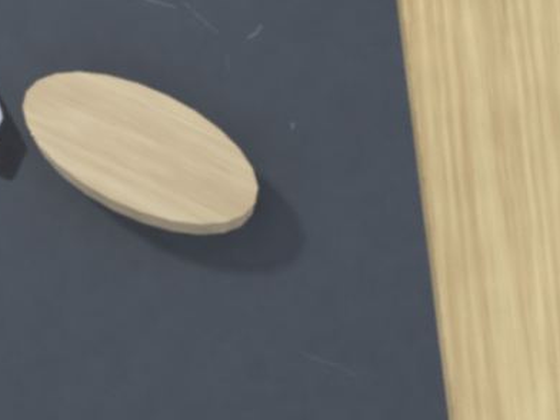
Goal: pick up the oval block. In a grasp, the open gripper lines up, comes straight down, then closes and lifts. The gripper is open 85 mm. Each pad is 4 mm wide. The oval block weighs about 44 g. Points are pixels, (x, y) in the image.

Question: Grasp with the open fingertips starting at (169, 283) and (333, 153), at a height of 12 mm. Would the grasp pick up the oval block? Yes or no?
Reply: No
